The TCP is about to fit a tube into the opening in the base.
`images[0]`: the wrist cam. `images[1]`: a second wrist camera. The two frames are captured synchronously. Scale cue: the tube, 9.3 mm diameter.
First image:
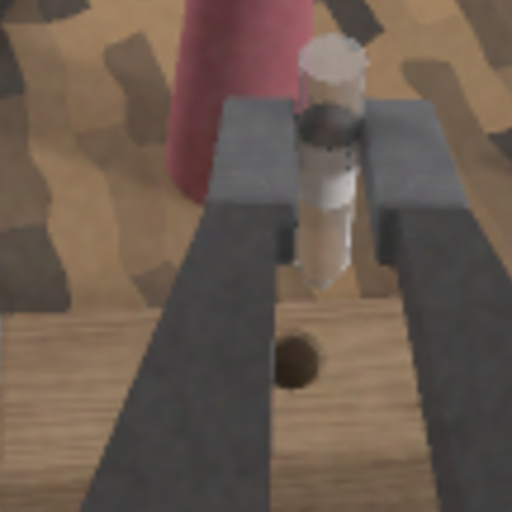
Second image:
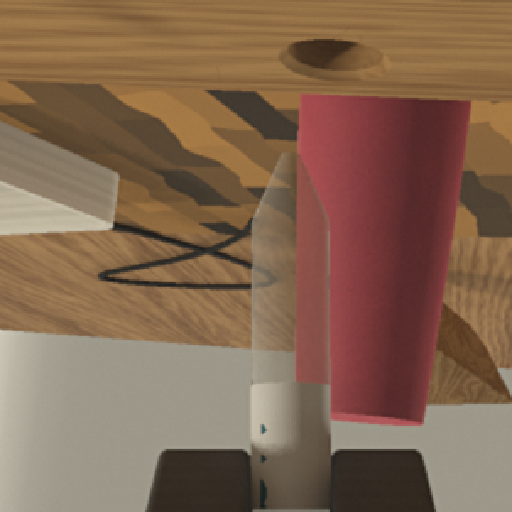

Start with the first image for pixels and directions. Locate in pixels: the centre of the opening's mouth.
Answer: (289, 359)
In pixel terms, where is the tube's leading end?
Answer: (319, 285)
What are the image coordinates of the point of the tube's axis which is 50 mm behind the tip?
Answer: (330, 92)
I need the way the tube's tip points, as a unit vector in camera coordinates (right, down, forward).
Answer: [0.01, 0.64, 0.77]
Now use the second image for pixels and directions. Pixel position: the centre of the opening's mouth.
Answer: (334, 61)
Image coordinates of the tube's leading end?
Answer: (290, 155)
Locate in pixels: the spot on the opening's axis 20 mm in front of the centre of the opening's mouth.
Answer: (319, 229)
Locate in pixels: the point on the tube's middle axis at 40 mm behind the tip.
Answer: (290, 485)
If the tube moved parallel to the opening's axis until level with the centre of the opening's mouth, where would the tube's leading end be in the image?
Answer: (297, 88)
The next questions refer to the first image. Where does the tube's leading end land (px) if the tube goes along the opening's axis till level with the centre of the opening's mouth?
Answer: (313, 312)
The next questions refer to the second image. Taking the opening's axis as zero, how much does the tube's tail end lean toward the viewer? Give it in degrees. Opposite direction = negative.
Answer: 1
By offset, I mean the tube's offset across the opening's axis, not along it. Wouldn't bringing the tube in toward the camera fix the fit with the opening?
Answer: Yes
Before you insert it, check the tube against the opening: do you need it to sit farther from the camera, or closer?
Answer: Closer
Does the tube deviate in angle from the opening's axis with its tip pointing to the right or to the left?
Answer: Left
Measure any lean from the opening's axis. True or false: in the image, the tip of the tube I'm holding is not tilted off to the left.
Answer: False
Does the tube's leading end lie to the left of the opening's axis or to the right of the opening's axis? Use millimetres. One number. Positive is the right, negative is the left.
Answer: -4
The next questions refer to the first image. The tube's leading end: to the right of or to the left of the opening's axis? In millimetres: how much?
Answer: Right, 2 mm
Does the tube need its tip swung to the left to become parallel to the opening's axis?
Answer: Yes
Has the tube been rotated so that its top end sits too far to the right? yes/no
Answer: no
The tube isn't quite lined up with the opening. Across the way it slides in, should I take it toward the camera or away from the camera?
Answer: toward
